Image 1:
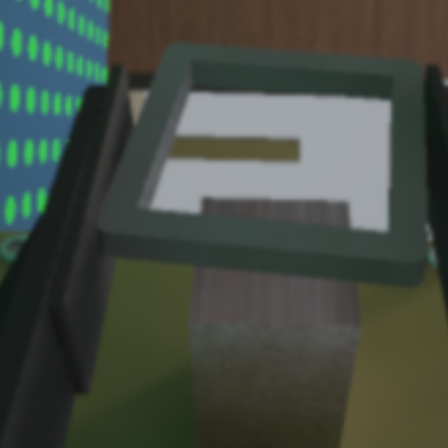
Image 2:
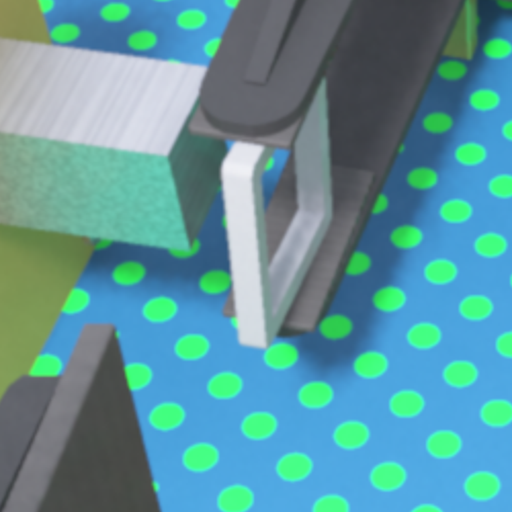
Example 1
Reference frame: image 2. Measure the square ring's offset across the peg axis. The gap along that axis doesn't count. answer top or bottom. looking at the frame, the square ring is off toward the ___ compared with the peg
bottom

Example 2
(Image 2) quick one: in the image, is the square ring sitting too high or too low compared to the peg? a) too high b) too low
b

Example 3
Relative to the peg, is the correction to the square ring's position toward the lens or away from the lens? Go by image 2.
Away from the lens
